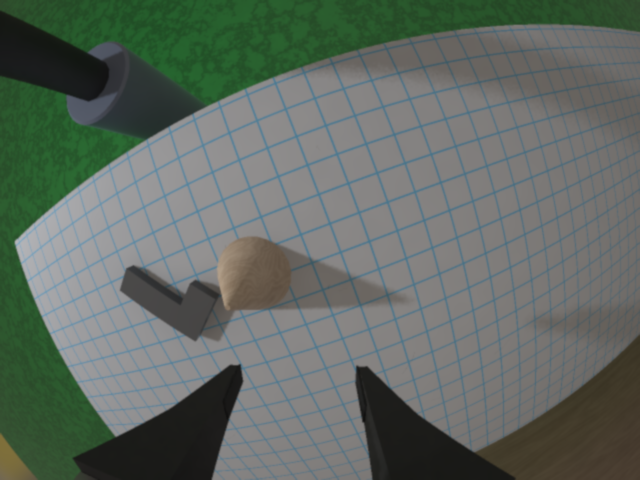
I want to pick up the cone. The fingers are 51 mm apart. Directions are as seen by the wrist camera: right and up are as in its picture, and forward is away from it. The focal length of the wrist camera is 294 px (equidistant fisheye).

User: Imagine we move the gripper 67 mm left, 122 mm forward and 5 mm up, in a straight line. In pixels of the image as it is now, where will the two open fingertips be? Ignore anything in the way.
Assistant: [204, 302] and [259, 304]

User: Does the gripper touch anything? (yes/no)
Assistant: yes

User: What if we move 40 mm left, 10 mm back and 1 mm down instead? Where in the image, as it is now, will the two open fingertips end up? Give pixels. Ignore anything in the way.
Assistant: [155, 373] and [261, 385]

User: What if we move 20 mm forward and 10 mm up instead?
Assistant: [250, 339] and [351, 340]
